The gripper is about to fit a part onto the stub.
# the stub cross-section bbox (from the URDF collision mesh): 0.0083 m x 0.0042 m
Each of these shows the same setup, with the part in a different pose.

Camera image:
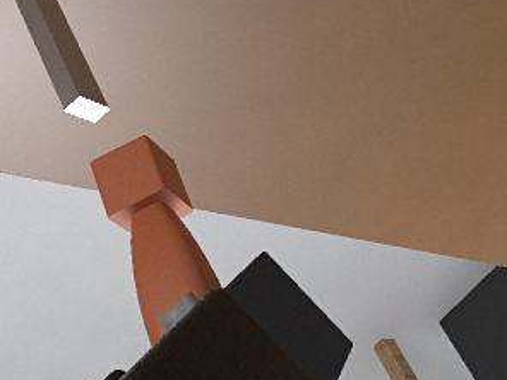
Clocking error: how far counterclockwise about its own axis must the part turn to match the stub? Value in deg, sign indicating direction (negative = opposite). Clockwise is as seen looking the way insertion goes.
17

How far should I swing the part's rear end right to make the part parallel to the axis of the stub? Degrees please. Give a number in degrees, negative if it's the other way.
5

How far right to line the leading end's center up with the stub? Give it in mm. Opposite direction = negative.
-3.4

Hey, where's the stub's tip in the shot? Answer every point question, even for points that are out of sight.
(87, 109)

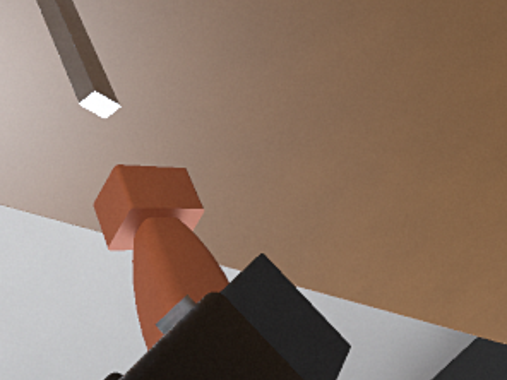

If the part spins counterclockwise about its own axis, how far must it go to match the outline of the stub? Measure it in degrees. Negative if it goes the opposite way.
-27

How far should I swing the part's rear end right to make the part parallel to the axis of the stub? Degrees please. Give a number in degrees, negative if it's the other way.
2

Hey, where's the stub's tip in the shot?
(100, 105)

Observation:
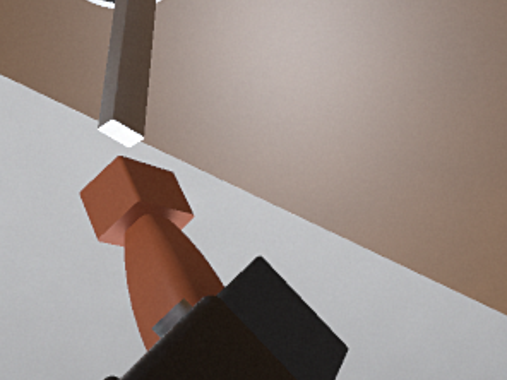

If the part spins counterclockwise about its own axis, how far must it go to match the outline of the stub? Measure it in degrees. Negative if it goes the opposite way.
0

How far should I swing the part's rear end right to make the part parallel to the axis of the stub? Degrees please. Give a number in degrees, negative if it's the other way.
-22

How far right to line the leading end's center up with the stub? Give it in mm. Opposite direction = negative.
-2.1

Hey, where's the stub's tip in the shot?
(121, 133)

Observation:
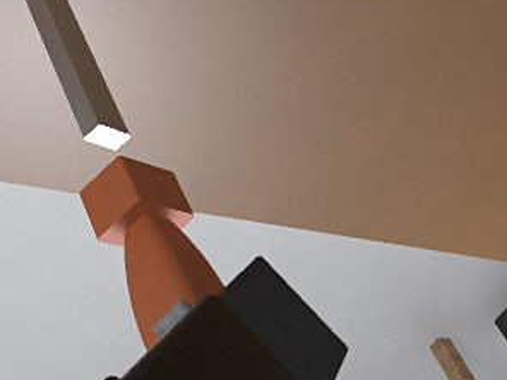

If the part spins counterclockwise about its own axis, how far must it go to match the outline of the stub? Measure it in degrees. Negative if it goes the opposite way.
0

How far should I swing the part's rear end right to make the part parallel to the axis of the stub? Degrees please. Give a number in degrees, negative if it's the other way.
0

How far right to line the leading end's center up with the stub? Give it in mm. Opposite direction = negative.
0.0

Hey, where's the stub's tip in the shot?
(107, 137)

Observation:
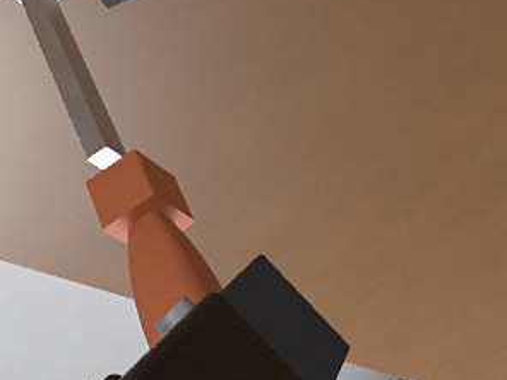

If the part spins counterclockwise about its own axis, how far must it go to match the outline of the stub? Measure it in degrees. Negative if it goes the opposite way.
1

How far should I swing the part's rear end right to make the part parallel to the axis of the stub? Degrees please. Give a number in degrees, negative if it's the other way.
1

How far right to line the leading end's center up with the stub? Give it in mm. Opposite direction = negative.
-2.2

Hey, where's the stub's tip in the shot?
(109, 161)
